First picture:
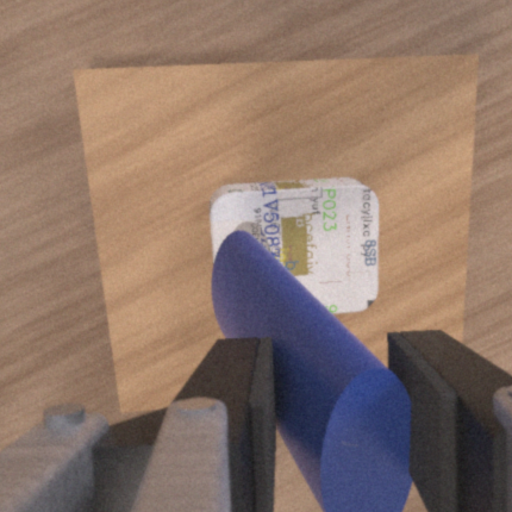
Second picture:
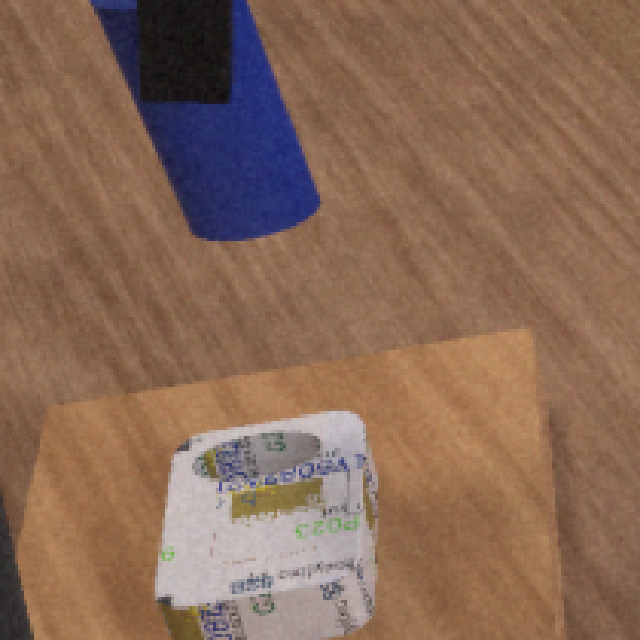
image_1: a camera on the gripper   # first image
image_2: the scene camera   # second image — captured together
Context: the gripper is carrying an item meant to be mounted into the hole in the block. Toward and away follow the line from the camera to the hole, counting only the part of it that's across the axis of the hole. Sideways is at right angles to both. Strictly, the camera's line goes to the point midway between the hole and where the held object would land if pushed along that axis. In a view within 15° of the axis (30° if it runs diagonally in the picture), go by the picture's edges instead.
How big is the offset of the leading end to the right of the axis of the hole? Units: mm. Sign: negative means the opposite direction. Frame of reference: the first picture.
-4.6
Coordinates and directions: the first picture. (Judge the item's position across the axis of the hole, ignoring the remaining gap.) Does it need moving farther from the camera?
Yes.
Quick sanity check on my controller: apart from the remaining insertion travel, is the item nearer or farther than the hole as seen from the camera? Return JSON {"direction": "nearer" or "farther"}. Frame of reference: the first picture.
{"direction": "nearer"}
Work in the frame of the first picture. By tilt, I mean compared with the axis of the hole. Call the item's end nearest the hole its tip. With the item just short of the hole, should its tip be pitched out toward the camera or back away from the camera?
Back away from the camera
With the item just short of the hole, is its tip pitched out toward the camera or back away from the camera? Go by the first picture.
Out toward the camera
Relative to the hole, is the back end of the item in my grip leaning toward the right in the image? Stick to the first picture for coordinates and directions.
Yes
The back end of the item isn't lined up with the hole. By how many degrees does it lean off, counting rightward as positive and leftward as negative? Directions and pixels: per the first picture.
+10°
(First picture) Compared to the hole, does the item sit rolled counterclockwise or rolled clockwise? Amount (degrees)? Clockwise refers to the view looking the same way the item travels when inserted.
0°
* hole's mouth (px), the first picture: (249, 265)
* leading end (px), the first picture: (241, 290)
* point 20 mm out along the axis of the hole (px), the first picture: (253, 280)
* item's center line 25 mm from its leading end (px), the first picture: (267, 324)
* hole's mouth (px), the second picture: (257, 455)
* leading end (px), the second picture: (255, 214)
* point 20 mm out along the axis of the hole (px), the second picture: (241, 402)
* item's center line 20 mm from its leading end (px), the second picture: (234, 163)
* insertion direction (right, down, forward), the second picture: [0.09, 0.84, 0.54]
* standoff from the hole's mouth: 77.0 mm
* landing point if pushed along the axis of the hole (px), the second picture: (314, 428)
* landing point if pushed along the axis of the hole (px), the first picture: (228, 228)
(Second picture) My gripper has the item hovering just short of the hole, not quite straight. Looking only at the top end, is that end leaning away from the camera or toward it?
Toward the camera.
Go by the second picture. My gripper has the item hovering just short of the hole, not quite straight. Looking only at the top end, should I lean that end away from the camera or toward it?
Away from the camera.
